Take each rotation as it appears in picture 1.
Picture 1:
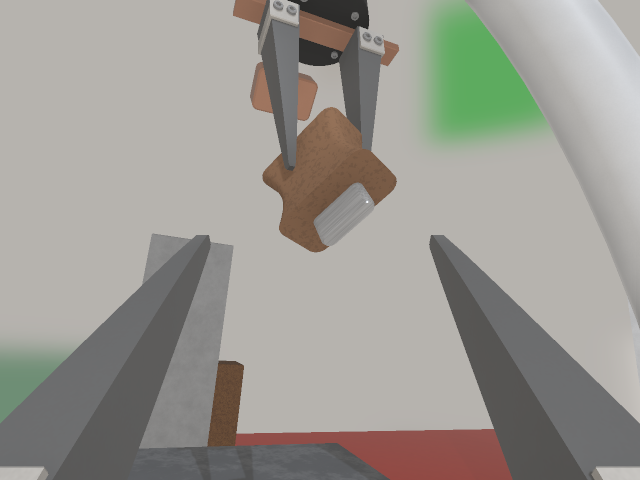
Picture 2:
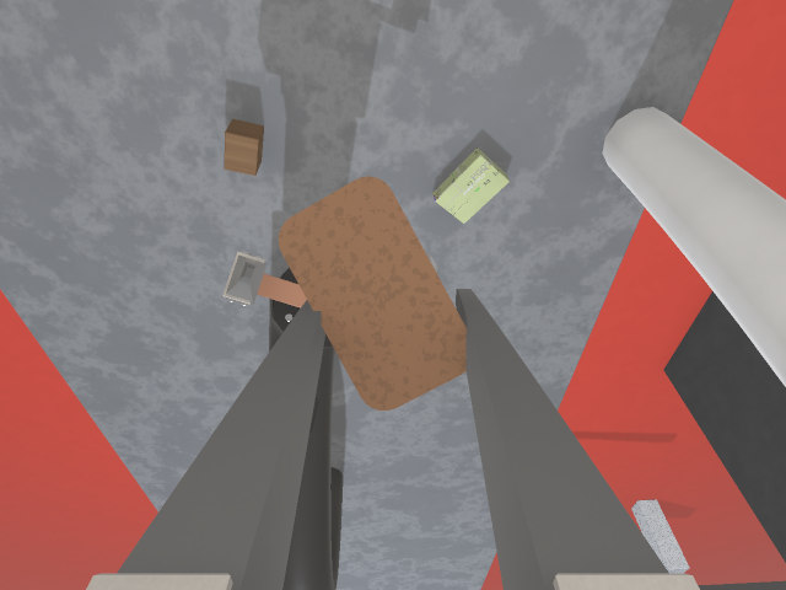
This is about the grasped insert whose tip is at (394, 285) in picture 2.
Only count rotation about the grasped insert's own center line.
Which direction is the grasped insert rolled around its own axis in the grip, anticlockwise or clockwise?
clockwise
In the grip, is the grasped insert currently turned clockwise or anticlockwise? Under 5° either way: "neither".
clockwise
